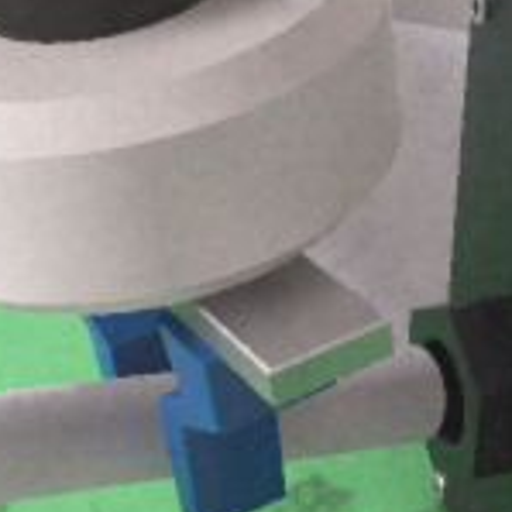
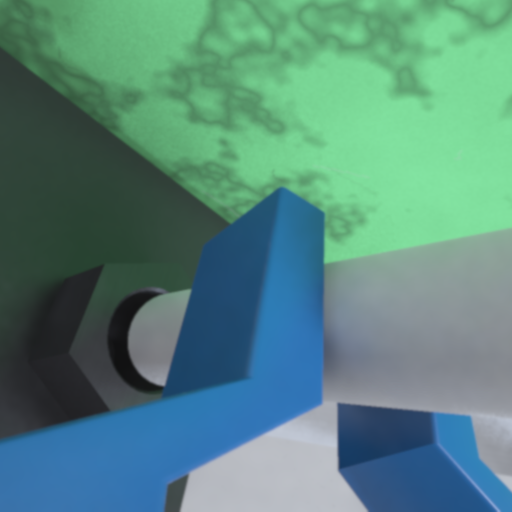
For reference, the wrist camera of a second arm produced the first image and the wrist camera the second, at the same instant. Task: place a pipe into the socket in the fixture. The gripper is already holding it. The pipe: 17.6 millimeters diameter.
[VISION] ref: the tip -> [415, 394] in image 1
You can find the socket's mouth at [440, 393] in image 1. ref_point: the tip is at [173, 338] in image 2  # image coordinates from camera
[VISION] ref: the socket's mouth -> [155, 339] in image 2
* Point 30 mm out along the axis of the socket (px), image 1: [283, 423]
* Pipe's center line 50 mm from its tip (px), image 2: [352, 330]
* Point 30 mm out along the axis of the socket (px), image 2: [270, 314]
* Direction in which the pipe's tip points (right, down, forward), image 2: [-0.66, 0.16, 0.73]
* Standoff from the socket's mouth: 4.5 mm
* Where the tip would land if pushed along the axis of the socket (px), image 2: [158, 342]
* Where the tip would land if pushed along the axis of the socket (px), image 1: [438, 389]
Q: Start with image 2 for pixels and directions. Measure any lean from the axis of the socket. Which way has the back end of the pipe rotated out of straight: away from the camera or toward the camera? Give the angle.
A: Toward the camera, 15°
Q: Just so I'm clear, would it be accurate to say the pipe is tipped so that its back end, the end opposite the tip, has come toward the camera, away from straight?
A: Yes
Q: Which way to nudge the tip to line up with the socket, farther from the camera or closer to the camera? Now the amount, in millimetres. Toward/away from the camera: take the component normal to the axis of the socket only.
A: Closer, 0.7 mm
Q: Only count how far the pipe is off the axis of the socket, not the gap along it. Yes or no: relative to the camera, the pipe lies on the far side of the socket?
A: Yes
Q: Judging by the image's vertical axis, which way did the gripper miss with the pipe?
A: Down
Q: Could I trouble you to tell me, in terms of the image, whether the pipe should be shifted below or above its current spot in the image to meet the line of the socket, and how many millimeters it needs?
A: Above, 0.7 mm
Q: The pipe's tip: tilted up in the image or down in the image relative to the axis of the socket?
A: Up
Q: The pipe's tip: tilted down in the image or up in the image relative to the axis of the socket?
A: Up
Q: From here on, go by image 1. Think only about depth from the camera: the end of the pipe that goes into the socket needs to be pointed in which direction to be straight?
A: Toward the camera
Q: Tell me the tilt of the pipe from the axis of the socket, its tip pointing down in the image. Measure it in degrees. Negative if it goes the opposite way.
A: 3
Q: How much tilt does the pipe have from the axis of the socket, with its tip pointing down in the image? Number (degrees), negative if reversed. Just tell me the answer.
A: 3
